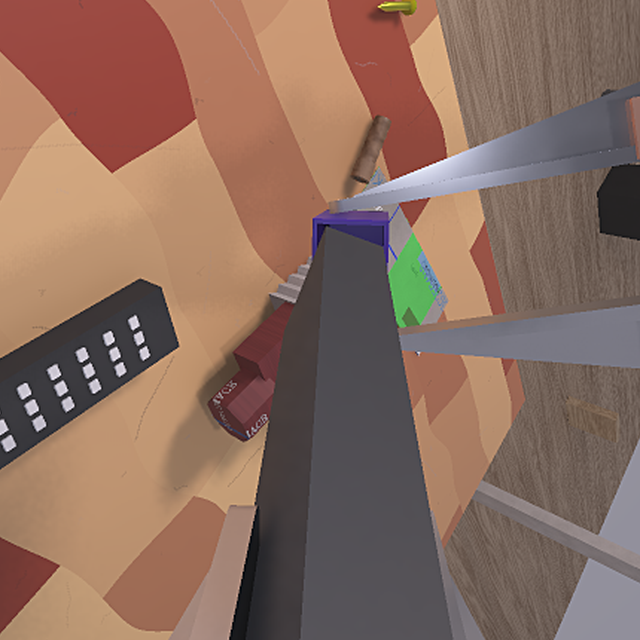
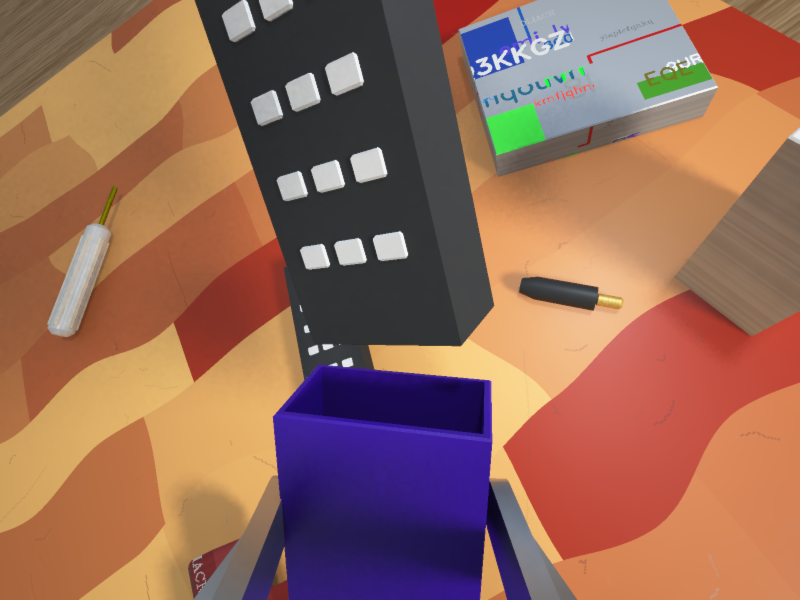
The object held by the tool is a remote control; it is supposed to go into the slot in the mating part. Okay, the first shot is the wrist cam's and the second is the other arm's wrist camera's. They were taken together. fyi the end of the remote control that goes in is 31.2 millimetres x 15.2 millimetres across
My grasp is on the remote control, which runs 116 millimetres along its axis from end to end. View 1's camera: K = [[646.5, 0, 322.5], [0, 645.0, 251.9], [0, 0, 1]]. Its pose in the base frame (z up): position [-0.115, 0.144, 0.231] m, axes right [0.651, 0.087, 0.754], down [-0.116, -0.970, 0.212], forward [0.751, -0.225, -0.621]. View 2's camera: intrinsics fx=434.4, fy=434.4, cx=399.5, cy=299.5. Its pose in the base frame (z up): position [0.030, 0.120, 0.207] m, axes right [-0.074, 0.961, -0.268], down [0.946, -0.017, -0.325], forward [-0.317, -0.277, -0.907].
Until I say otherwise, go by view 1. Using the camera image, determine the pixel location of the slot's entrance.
(348, 286)
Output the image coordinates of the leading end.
(332, 289)
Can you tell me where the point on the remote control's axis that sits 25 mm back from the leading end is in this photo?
(330, 336)
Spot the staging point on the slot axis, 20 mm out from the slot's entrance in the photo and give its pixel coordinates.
(344, 300)
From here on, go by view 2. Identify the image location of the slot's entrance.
(390, 395)
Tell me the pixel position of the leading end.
(401, 326)
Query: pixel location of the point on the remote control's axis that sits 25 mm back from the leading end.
(364, 192)
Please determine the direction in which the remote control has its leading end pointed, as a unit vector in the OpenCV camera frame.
[0.25, 0.92, 0.30]
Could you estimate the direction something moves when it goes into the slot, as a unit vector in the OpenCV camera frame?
[-0.01, 0.96, 0.29]
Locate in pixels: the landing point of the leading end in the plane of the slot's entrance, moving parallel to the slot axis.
(400, 387)
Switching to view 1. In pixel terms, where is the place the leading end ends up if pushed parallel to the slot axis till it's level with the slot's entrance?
(335, 281)
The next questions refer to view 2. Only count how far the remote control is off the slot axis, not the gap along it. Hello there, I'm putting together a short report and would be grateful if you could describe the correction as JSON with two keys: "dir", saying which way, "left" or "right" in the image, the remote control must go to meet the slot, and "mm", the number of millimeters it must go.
{"dir": "left", "mm": 1.9}
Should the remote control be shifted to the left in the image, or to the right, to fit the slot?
It should be shifted to the left.
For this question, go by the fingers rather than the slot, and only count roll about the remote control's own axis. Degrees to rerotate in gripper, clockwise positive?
-20°
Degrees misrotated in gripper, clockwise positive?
+20°
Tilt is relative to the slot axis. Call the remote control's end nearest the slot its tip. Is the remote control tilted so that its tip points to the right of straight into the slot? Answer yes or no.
yes
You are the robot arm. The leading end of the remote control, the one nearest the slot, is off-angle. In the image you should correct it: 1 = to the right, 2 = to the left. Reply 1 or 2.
2
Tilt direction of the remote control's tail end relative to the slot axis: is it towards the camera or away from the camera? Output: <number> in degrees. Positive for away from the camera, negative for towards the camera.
-1
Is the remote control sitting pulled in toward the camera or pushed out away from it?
Pushed out away from the camera, 3.4 mm.
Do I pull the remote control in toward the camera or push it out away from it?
Pull it in toward the camera, 3.4 mm.
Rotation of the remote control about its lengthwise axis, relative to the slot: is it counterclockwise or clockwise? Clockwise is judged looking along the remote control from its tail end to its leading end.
clockwise
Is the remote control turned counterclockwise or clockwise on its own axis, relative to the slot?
clockwise
